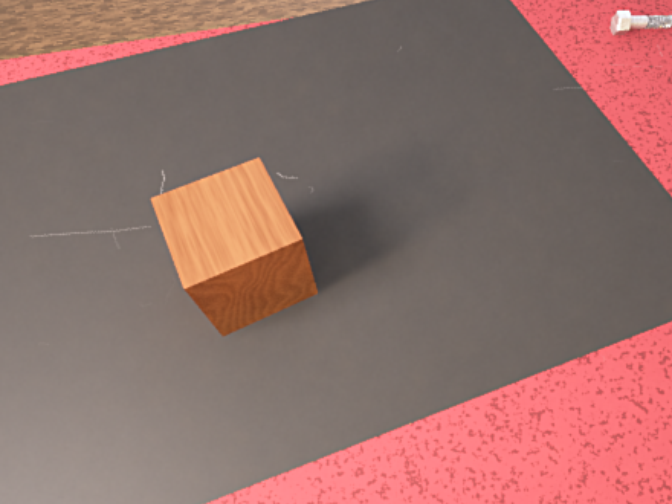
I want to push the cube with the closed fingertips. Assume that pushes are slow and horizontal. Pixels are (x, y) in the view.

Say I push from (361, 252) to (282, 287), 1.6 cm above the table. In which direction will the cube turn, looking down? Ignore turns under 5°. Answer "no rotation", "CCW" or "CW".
CW
